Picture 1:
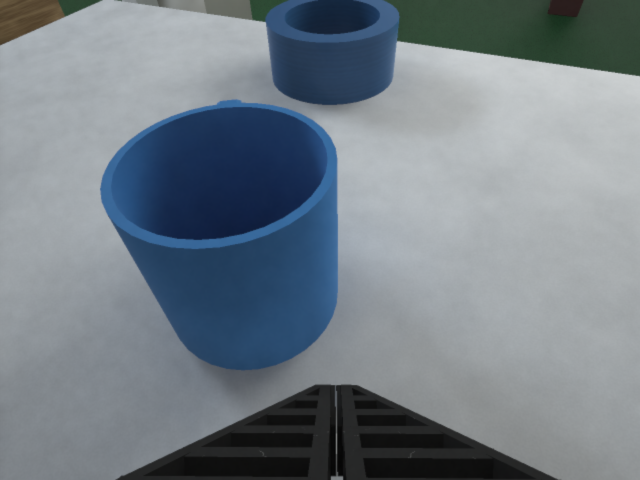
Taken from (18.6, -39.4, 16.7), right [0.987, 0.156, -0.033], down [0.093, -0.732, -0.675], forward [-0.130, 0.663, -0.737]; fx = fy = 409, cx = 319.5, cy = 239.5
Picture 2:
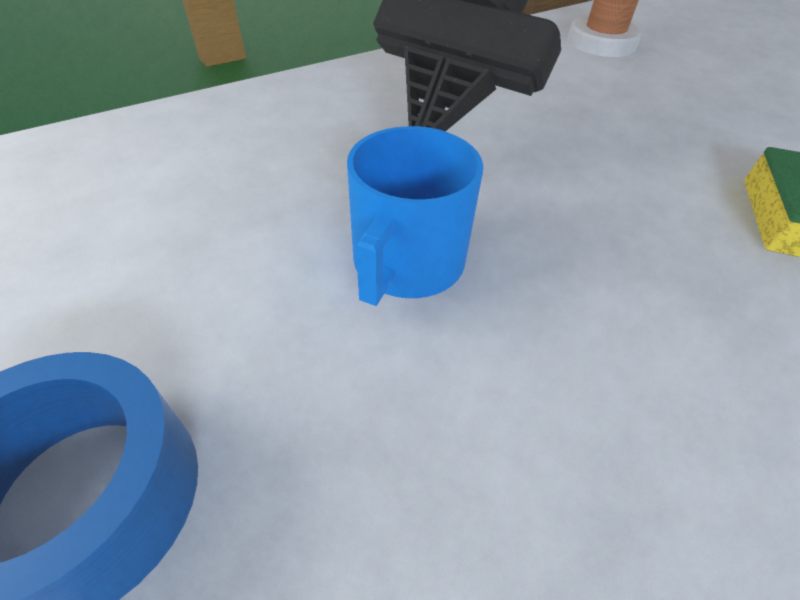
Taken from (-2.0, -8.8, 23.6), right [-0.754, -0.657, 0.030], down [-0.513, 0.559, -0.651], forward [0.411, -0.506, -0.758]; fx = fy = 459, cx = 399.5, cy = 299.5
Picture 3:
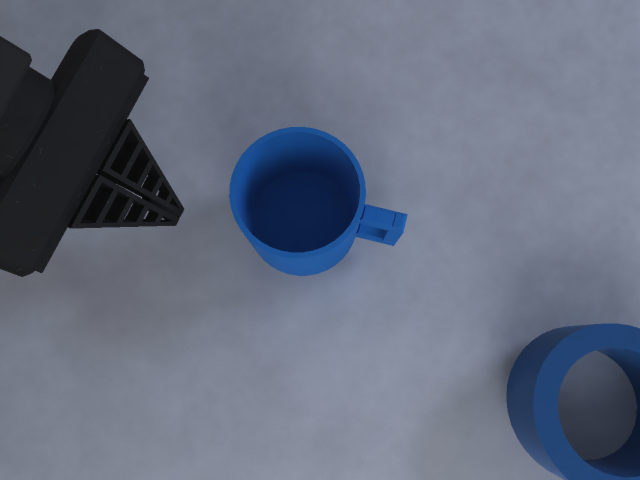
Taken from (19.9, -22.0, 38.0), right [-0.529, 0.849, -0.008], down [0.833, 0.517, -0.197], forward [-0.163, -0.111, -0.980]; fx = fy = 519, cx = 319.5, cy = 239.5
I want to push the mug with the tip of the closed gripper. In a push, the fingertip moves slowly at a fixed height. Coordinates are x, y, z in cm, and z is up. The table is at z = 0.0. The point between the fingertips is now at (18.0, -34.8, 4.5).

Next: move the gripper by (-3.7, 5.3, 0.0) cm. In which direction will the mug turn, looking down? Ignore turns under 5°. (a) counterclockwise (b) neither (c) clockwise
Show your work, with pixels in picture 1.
The push goes from (336, 405) to (260, 258).
In picture 1, it goes mostly up.
The center of mass is at (243, 238). Projected to the push's height, it's at (239, 220).
The push's line passes through the center of mass.
Pushing up, through the center of mass, slides it with almost no turn.
Answer: b
